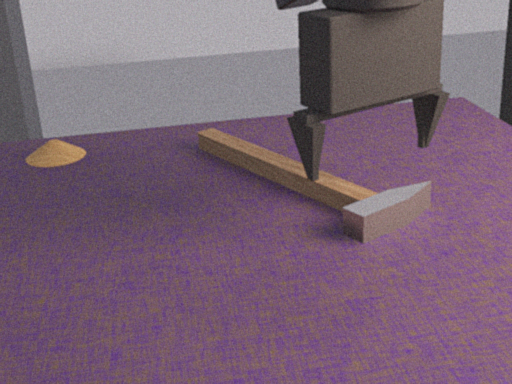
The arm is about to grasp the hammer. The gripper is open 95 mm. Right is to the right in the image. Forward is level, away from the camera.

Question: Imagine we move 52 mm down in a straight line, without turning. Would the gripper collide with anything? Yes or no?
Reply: Yes
